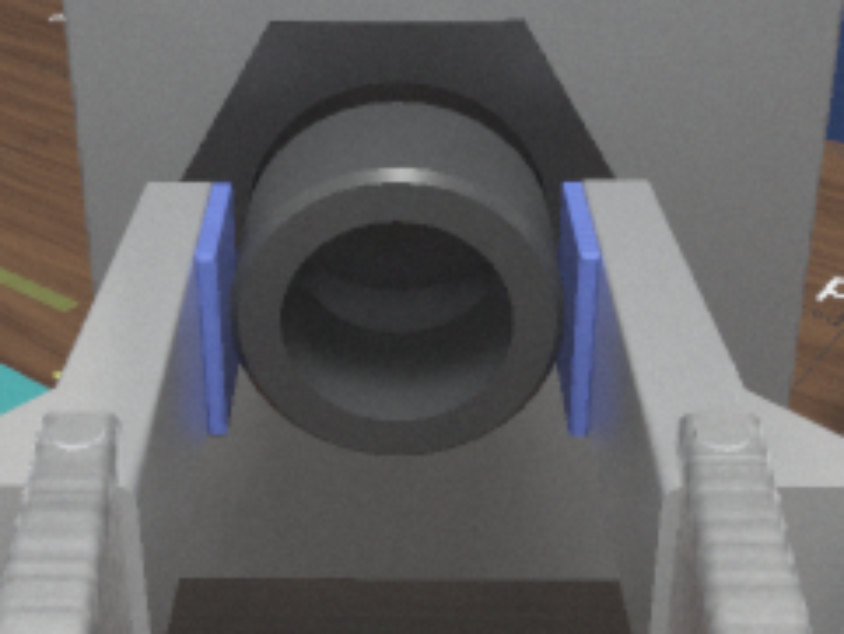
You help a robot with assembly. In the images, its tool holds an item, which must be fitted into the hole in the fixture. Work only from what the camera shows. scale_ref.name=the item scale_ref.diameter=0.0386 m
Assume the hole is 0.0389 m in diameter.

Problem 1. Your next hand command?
It's lined up and straight, so push it straight in.

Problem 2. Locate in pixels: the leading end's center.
(397, 242)

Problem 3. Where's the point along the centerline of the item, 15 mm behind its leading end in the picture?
(396, 305)

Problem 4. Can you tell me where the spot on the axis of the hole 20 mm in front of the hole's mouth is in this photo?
(397, 300)

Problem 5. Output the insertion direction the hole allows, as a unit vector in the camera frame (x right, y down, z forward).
[0.03, -0.43, 0.90]

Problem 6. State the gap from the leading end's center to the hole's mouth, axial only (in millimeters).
6 mm

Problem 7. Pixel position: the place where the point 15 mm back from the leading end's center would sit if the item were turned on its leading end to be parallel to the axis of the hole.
(397, 305)

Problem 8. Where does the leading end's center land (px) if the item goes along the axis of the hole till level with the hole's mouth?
(397, 219)

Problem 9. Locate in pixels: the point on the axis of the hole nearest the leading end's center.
(397, 243)
